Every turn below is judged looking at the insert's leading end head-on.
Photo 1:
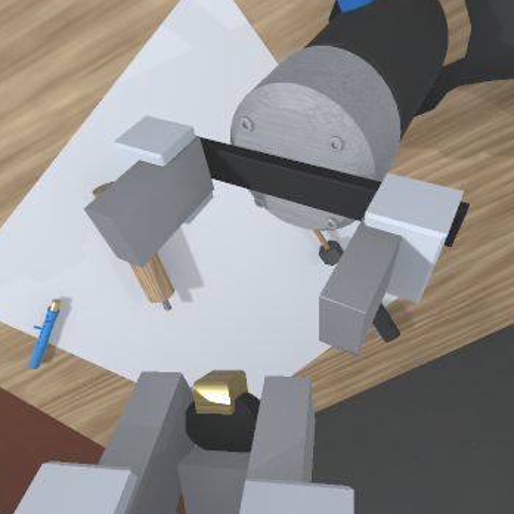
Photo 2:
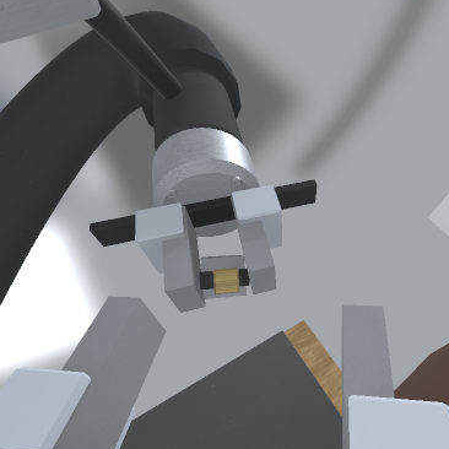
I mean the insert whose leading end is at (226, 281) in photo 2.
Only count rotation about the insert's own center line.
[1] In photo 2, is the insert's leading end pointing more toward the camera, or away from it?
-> toward
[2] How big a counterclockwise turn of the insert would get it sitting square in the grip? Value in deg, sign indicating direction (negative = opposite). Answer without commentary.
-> 10
